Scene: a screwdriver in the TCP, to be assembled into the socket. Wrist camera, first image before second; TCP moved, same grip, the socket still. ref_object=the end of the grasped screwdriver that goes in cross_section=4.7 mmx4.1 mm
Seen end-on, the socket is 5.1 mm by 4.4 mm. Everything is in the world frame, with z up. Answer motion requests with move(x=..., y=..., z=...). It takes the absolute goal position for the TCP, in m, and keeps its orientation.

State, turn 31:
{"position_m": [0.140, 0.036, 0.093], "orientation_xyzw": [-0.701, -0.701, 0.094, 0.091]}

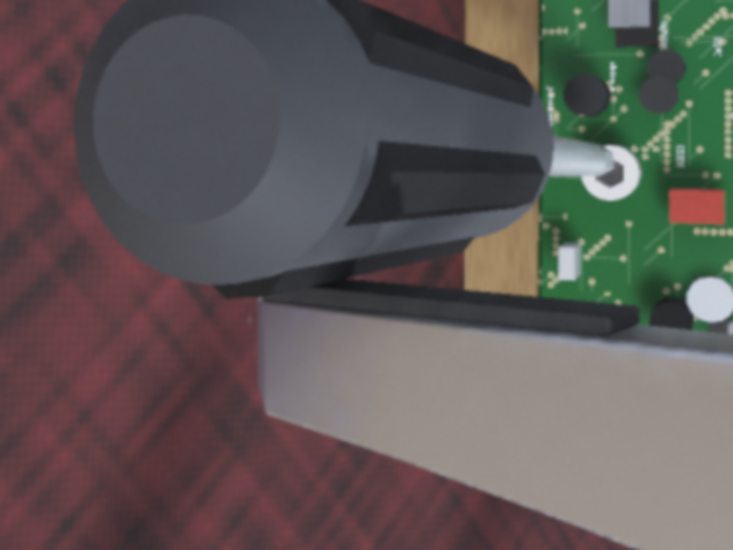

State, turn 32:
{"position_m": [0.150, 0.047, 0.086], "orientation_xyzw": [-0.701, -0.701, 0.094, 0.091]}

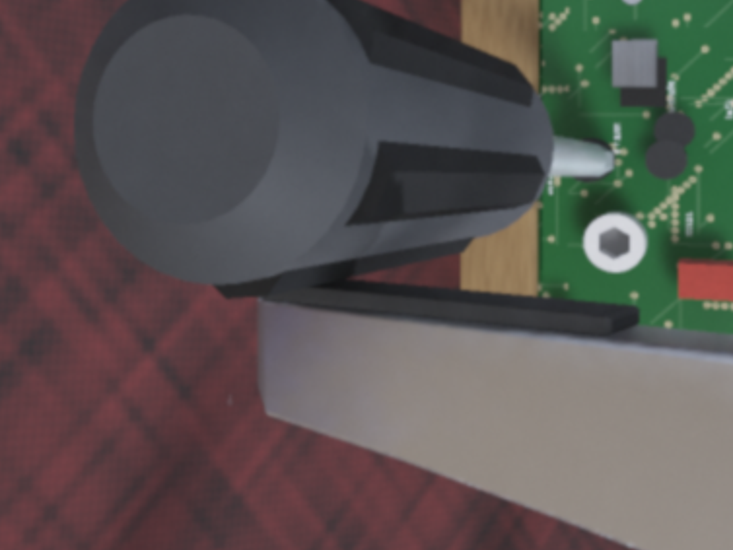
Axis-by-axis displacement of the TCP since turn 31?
[0.010, 0.011, -0.007]
